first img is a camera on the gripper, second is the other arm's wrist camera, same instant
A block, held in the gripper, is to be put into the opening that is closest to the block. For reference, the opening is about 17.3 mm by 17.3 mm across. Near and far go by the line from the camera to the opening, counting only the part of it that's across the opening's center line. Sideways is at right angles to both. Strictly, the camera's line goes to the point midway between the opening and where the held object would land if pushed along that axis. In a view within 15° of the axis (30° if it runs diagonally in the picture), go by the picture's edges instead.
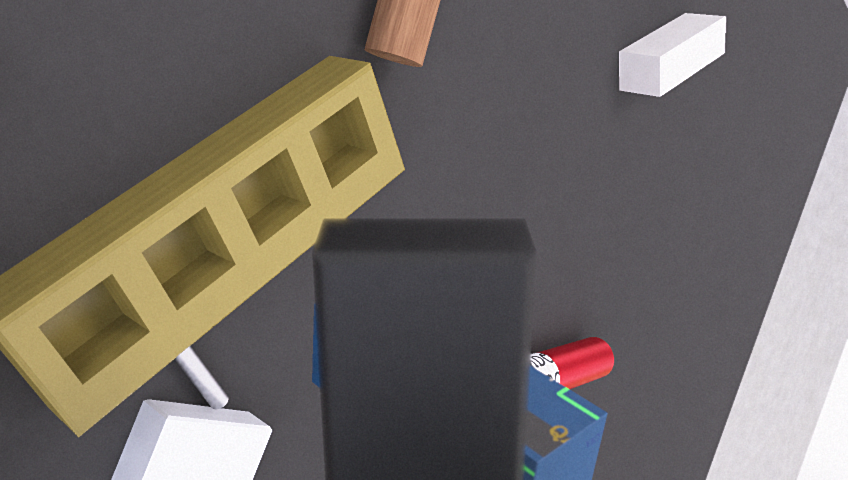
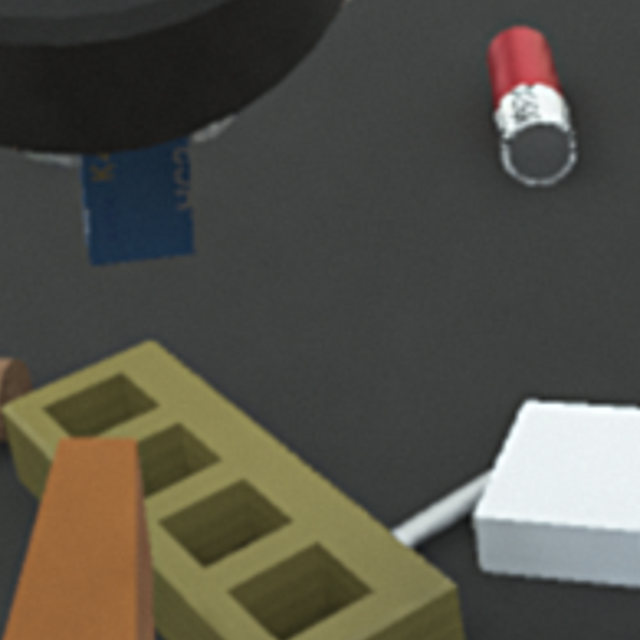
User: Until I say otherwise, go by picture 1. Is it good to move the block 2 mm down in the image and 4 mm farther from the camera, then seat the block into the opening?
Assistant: No. Tilt the block's back end 6.3° up in the image and 3.2° closer to the camera, pivoting on its leading end. Roll it 21.3° counterclockwise, as seen from its back end. Then make that move, and slide it straight in.
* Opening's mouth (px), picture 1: (191, 258)
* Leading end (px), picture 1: (348, 328)
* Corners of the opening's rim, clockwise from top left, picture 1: (141, 252), (205, 206), (235, 264), (177, 310)
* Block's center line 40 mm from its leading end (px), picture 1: (525, 453)
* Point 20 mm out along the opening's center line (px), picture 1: (241, 285)
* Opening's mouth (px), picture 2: (224, 521)
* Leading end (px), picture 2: (138, 237)
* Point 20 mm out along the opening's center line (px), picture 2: (204, 421)
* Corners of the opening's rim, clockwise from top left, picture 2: (156, 521), (243, 477), (294, 521), (204, 569)
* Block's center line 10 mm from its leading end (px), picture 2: (134, 179)
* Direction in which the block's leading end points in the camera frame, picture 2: [0.00, 0.94, 0.35]
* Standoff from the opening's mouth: 56 mm
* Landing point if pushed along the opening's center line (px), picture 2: (200, 534)
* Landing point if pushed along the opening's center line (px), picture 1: (181, 242)
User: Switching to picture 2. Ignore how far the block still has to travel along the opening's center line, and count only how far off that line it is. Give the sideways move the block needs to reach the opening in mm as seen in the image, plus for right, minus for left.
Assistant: +4 mm
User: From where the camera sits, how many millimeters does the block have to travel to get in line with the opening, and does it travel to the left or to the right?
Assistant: 4 mm, to the right
